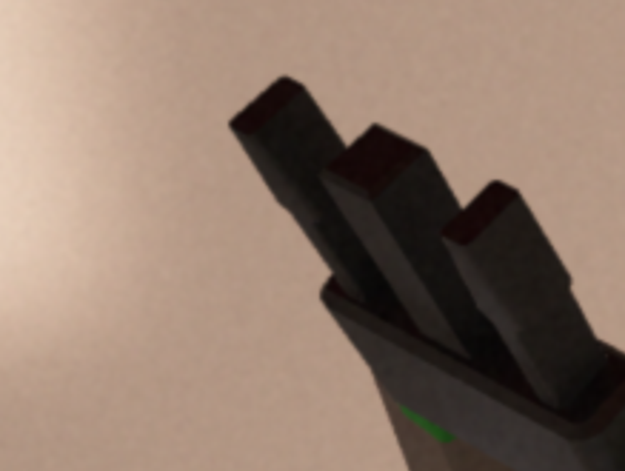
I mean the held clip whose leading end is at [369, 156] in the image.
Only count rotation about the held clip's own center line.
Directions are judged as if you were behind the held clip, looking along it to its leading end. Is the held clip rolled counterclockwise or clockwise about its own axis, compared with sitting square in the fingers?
Clockwise
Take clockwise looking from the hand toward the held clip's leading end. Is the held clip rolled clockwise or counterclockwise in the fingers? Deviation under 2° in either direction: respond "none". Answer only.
Clockwise
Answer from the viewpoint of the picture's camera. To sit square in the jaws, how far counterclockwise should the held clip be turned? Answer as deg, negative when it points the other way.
-5
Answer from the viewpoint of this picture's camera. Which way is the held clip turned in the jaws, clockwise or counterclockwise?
Counterclockwise
